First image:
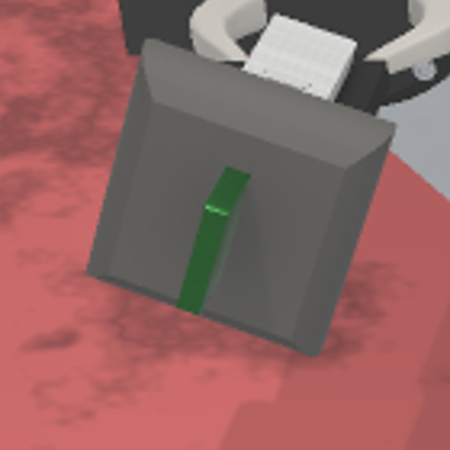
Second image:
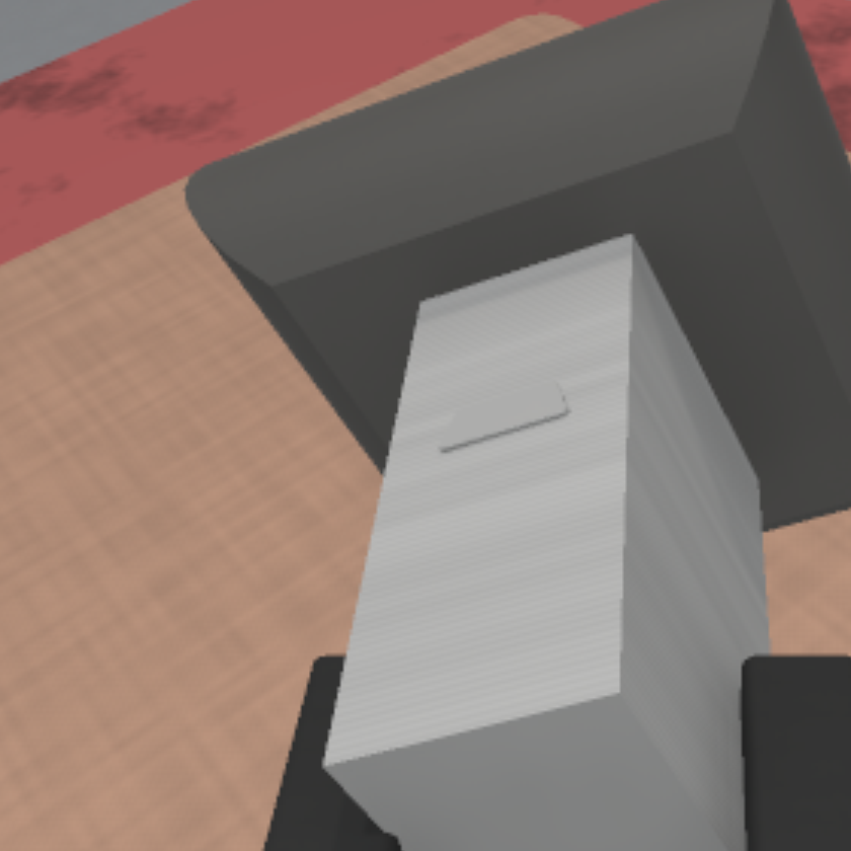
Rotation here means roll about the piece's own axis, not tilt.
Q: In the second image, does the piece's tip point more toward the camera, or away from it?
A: away
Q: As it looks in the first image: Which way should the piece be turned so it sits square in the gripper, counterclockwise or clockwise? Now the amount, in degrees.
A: counterclockwise, 21.4°
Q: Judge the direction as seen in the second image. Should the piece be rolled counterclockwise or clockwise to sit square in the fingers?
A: clockwise
